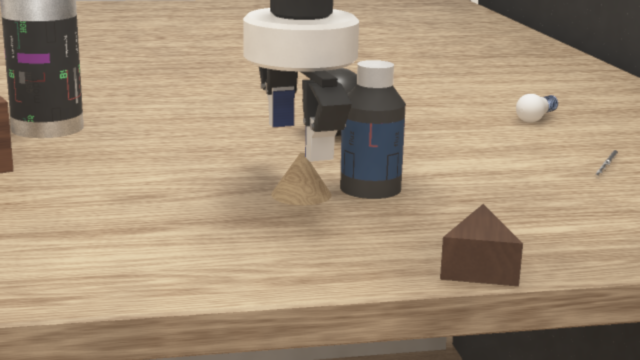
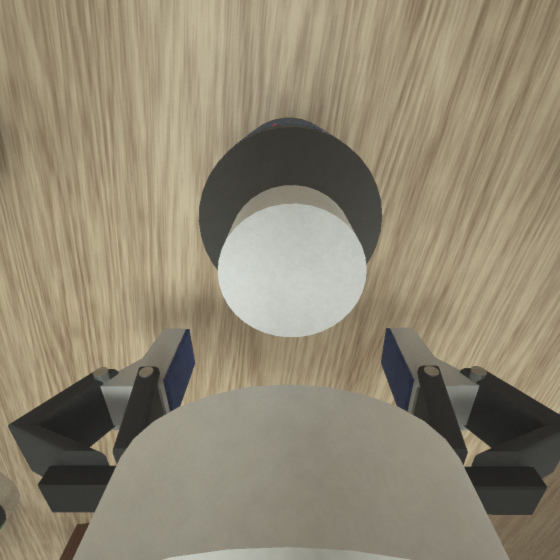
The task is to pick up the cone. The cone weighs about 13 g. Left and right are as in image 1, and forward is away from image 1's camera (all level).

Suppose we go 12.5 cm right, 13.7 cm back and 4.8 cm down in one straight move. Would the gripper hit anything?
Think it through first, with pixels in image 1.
Path of the gripper's tip: (299, 140) to (488, 277)
Height above the table: 4.4 cm to -0.4 cm
After 6.3 cm, a finger hits the bottle at (343, 119).
Answer: Yes.
